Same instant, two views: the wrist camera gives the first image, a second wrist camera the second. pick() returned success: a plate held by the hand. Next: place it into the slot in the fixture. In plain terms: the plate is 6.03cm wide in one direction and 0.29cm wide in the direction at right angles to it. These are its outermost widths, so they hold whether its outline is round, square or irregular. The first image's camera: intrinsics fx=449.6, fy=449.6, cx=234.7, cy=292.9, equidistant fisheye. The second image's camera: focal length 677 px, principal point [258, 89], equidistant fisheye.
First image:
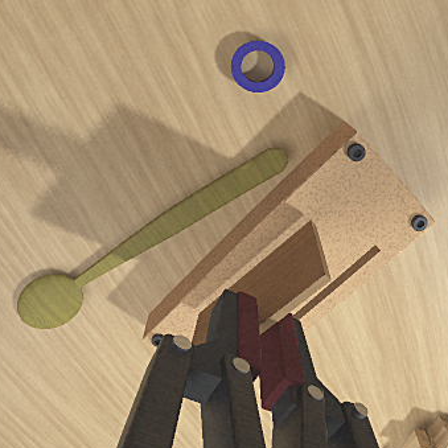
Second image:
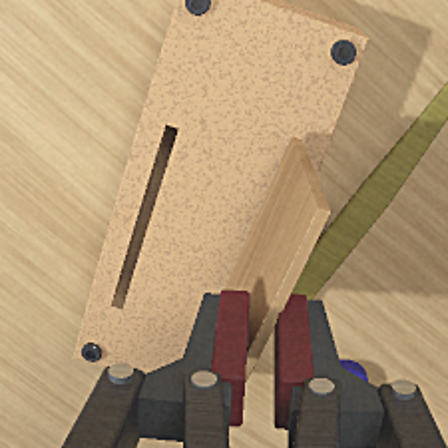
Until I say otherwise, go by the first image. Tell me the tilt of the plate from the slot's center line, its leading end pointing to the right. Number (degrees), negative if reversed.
3

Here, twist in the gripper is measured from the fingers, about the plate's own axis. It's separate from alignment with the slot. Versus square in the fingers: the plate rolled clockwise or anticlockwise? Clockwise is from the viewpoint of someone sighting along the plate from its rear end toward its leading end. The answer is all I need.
Clockwise

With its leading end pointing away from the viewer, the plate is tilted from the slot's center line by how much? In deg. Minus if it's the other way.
4

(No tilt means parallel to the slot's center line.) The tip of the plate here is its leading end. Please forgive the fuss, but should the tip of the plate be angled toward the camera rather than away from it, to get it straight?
Yes

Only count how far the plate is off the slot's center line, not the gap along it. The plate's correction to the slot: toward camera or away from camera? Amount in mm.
Away from camera, 20.0 mm.

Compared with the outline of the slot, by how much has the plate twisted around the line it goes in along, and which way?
Clockwise, 3°.
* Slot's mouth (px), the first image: [322, 295]
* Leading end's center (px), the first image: [254, 271]
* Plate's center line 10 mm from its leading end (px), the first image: [253, 283]
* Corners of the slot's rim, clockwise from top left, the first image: [268, 335], [375, 244], [380, 250], [274, 340]
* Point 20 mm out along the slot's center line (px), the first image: [331, 323]
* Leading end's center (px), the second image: [254, 233]
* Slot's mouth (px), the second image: [142, 223]
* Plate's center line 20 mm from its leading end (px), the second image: [259, 269]
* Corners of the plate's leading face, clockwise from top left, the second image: [291, 135], [302, 139], [221, 319], [211, 316]
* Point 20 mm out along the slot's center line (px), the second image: [128, 255]
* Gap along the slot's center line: 3.8 mm
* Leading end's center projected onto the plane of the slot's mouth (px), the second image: [254, 227]
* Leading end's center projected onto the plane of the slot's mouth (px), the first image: [253, 266]

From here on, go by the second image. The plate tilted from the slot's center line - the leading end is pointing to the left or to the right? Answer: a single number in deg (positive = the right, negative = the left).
-5

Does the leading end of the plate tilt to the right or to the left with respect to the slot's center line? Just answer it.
Left
